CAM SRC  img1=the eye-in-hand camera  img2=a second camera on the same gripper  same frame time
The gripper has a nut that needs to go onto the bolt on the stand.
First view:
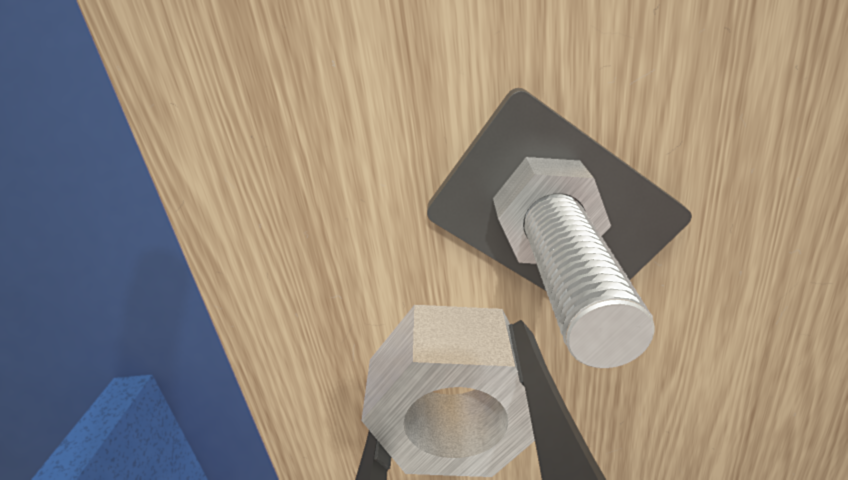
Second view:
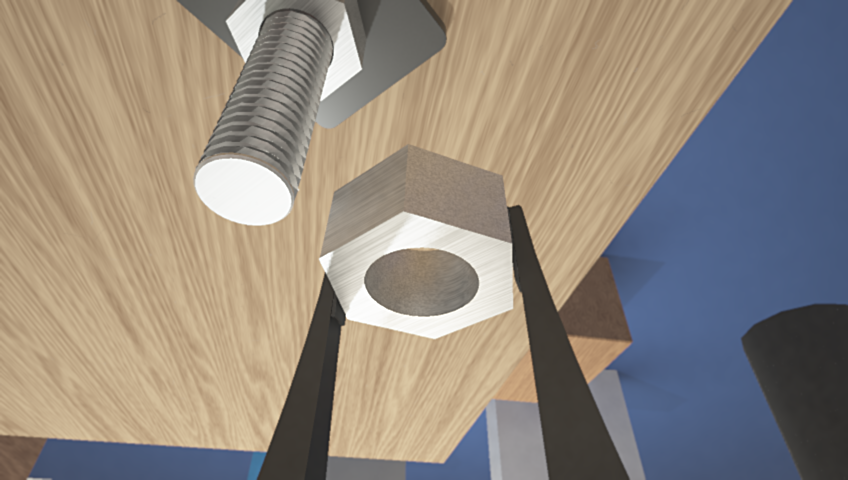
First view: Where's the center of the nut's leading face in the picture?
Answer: [451, 362]
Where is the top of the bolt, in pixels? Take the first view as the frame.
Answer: [610, 337]
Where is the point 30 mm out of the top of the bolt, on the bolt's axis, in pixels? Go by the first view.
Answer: [655, 429]
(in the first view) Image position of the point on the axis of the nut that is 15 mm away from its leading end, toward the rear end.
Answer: [454, 406]
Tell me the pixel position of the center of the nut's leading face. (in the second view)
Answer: [423, 217]
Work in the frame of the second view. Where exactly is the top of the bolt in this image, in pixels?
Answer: [244, 194]
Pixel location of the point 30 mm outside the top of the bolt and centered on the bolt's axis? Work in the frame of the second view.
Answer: [206, 301]
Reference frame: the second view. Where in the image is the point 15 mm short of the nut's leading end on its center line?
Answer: [422, 265]
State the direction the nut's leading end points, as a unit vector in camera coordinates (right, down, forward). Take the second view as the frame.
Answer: [0.02, -0.74, 0.67]
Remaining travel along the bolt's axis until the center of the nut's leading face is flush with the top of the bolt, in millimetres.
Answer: 2 mm
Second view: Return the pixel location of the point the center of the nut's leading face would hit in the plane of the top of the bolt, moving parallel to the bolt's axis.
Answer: [423, 211]
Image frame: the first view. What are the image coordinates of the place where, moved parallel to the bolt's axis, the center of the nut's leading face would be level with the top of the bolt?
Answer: [451, 357]
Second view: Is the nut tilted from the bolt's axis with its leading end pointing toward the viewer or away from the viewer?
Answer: away
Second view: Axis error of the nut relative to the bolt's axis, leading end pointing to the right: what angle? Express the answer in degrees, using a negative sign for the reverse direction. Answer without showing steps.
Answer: 1
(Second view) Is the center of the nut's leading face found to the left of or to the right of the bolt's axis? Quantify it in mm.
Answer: 43 mm right
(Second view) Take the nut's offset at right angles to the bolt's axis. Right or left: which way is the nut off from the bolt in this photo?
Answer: It's off to the right.
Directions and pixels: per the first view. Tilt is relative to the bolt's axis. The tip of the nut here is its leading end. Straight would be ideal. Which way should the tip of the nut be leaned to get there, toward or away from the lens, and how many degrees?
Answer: Away from the lens, 2°
